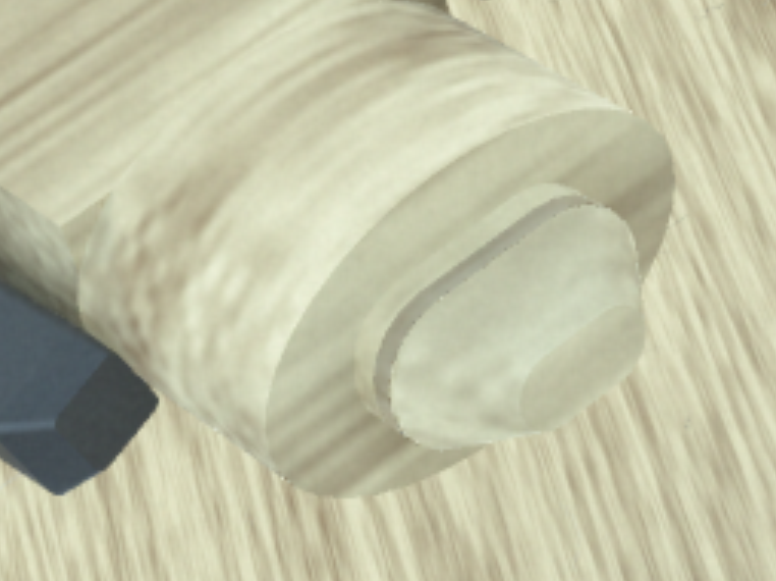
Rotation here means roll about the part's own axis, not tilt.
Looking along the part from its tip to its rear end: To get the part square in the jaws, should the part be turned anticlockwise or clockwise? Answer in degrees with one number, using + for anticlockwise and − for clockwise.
18
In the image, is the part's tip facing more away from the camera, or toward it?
toward
